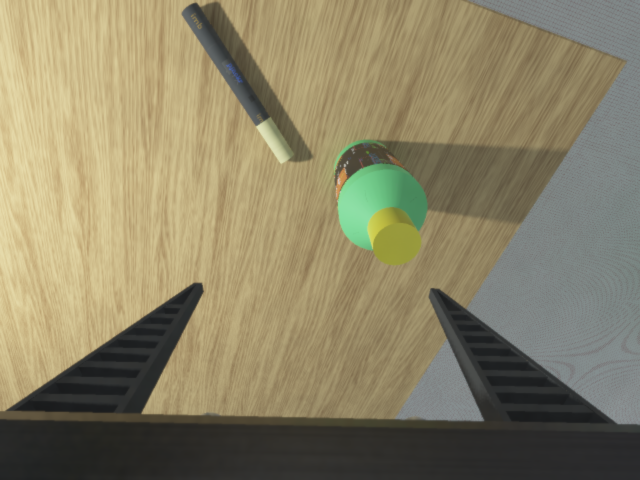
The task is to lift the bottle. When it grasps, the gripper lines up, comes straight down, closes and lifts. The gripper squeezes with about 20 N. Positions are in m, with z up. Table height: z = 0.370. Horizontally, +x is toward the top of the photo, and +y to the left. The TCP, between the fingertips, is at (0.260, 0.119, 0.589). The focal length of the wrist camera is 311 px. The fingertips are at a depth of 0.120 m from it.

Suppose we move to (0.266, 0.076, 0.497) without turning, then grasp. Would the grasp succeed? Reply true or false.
false

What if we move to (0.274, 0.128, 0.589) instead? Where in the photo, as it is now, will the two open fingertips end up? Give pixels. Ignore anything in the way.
(173, 255) and (412, 261)

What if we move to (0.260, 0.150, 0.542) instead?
(174, 231) and (342, 236)

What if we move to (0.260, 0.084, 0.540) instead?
(301, 231) and (467, 235)

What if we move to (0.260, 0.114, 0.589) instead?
(215, 287) and (442, 292)
